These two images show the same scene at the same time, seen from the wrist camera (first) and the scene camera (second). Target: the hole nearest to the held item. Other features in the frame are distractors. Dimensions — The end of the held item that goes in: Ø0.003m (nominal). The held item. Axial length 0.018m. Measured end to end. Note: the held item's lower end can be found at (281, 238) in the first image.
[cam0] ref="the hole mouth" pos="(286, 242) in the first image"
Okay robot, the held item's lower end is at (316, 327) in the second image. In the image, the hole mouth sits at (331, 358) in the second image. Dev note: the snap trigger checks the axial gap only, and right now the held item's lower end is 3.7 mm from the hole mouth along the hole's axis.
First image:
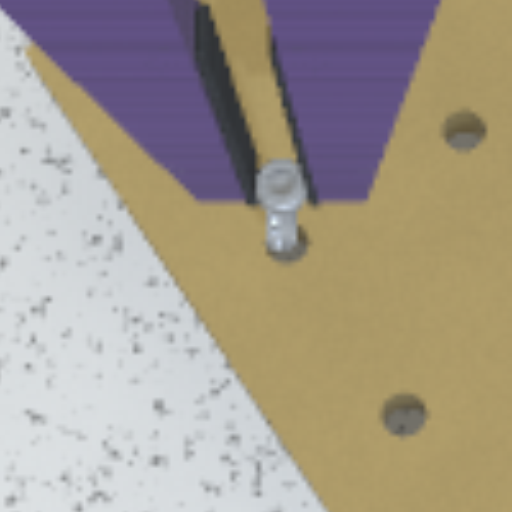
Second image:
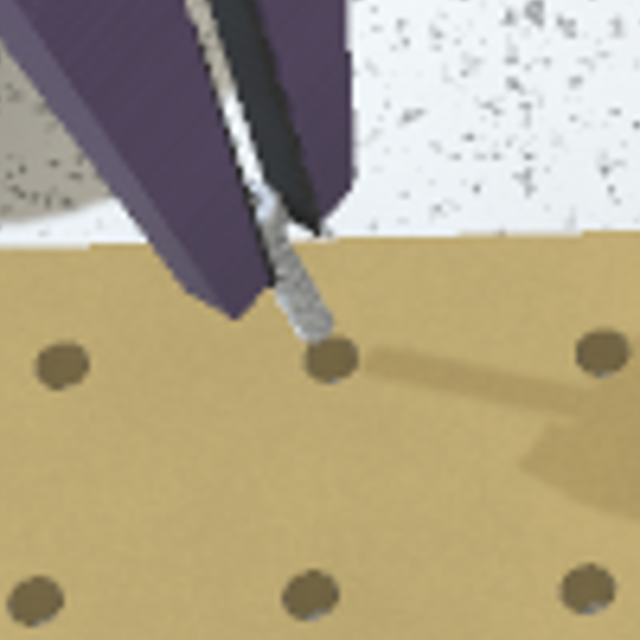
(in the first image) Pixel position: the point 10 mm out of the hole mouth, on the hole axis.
(276, 209)

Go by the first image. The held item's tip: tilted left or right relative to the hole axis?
Left

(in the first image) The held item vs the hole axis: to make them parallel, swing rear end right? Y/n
No

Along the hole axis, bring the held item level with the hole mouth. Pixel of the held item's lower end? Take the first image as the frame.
(285, 250)

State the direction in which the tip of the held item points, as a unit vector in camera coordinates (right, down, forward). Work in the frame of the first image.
[-0.11, 0.23, 0.97]

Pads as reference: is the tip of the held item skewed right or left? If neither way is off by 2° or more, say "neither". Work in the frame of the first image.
Left

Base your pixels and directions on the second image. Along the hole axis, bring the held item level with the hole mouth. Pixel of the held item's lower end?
(324, 353)

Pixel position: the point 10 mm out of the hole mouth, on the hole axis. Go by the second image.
(309, 288)

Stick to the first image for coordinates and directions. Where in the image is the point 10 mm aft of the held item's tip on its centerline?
(281, 209)

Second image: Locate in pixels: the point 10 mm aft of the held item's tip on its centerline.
(279, 262)
